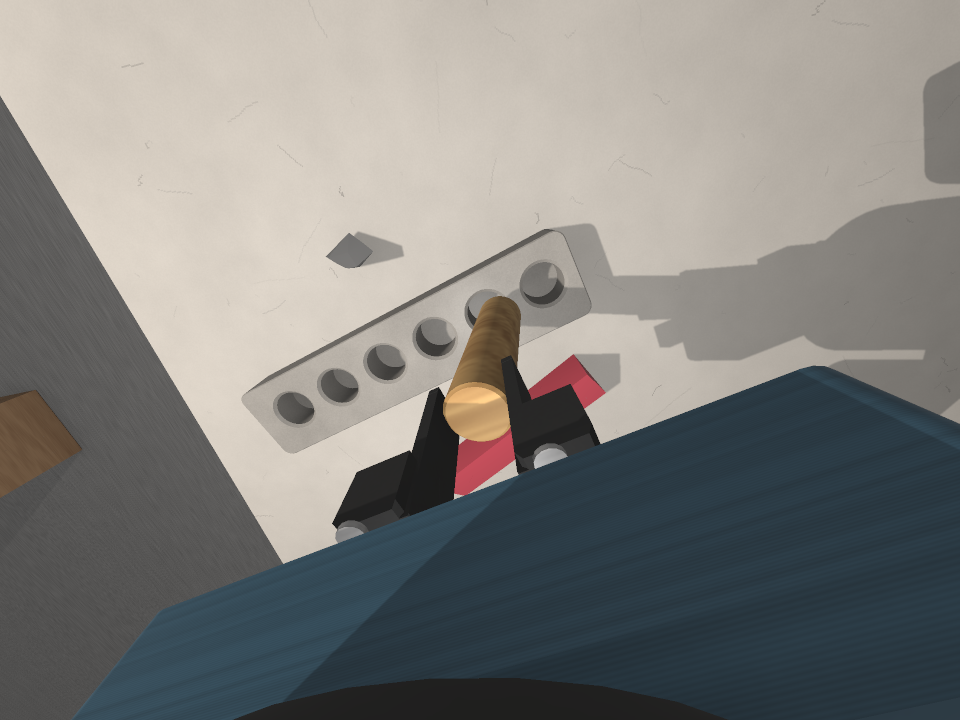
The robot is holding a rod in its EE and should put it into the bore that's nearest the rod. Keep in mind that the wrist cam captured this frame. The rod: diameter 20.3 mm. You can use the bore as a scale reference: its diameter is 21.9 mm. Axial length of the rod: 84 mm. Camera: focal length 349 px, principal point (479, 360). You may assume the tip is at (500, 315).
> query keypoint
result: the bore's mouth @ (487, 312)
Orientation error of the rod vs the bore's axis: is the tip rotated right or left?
right
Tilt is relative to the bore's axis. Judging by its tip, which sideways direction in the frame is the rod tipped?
Right
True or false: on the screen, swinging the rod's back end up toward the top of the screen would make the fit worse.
False
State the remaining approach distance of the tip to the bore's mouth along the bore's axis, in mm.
Can't tell exactly when looking along the axis: roughly 10 to 29 mm. A look from the side would help.
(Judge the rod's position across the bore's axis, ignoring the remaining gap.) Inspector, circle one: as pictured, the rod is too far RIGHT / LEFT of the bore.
Right
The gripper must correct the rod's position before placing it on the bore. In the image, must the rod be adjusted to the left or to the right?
To the left
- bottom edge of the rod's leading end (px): (500, 332)
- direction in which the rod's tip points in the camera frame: [0.13, -0.45, 0.88]
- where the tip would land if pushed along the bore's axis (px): (498, 308)
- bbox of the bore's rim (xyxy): [467, 292, 508, 332]
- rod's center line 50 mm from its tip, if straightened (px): (507, 352)
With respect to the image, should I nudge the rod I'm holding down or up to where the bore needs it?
down
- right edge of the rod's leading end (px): (519, 316)
